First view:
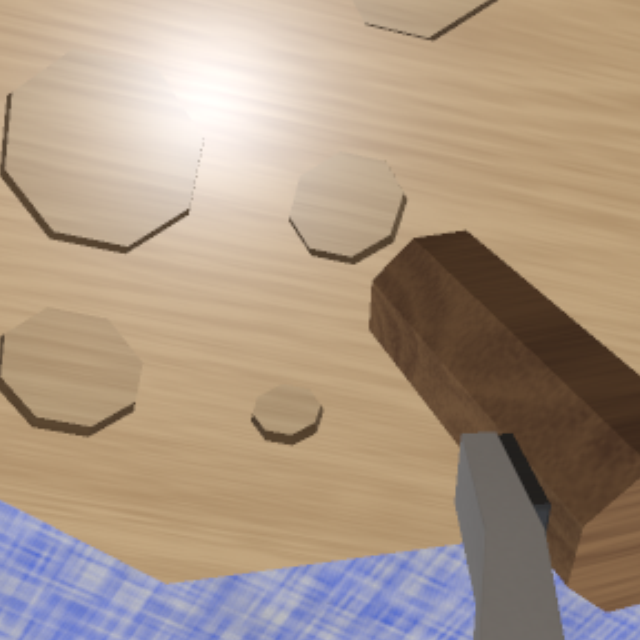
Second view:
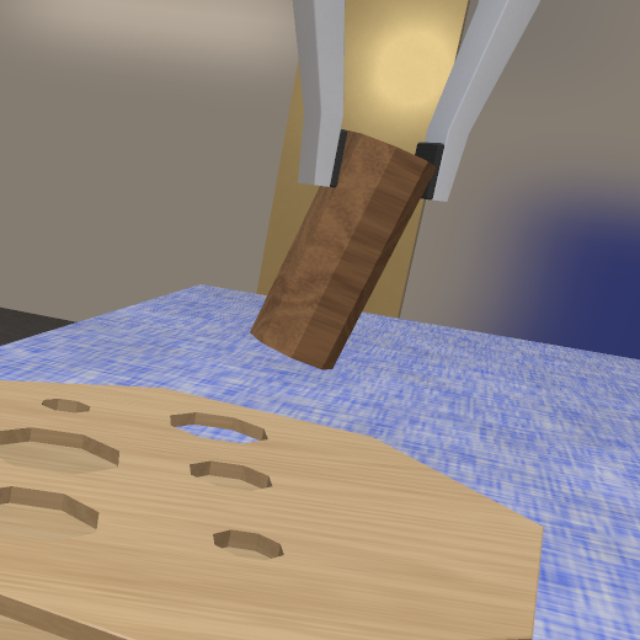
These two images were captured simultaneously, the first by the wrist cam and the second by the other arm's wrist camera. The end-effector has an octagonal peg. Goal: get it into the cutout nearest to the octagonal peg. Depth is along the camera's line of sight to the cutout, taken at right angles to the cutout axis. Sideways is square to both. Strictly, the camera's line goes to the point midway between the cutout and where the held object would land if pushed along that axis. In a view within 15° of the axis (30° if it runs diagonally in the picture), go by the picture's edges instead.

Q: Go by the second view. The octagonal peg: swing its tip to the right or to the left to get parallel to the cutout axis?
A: Right
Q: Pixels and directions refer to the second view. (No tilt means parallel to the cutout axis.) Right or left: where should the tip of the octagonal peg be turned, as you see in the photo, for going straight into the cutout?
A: right
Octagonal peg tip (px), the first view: [433, 295]
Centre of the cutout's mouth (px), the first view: [347, 209]
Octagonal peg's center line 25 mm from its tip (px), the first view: [504, 369]
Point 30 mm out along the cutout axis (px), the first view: [367, 260]
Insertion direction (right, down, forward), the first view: [0.00, -0.46, 0.89]
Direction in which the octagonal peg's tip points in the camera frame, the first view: [-0.26, -0.51, 0.82]
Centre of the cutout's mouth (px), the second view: [230, 475]
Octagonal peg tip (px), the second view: [290, 350]
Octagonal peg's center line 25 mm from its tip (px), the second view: [329, 272]
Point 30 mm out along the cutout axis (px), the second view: [247, 381]
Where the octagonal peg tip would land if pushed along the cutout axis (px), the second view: [265, 480]
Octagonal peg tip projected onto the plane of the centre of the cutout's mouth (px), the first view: [394, 220]
